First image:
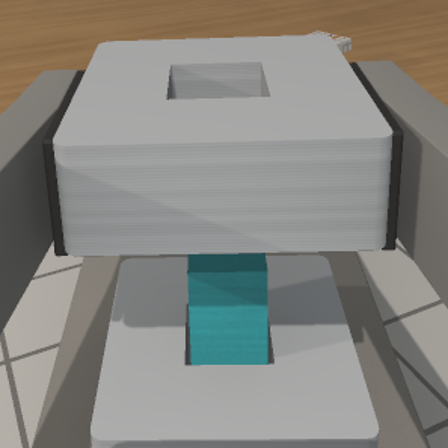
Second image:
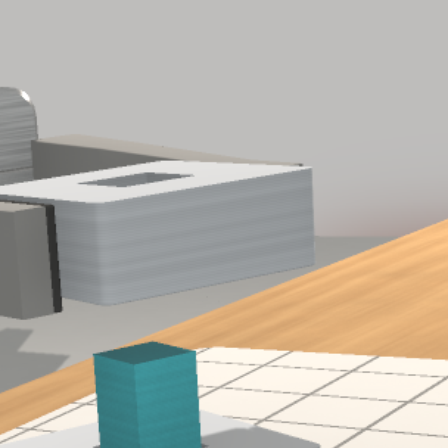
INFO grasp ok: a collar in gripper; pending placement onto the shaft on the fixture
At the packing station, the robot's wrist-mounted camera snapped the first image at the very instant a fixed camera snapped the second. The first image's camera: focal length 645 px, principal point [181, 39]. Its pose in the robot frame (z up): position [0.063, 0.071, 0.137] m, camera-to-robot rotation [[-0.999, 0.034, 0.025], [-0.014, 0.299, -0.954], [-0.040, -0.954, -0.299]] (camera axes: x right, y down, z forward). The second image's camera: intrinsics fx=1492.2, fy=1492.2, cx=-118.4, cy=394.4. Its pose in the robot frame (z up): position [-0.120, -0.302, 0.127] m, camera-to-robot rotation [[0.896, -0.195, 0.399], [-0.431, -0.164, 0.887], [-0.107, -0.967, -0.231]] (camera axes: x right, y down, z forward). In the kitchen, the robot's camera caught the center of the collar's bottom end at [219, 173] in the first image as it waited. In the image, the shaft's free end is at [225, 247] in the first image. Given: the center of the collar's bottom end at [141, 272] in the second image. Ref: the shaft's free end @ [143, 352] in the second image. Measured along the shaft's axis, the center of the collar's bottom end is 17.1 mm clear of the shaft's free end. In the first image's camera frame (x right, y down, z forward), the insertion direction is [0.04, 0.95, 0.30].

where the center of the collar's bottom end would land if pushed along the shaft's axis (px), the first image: [221, 248]
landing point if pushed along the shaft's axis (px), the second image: [146, 351]
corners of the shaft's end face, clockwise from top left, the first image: [188, 226], [260, 225], [268, 271], [187, 272]
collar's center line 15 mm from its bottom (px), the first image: [217, 102]
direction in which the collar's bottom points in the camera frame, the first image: [0.04, 0.95, 0.30]
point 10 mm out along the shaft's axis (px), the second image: [140, 306]
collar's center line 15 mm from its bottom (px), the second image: [136, 201]
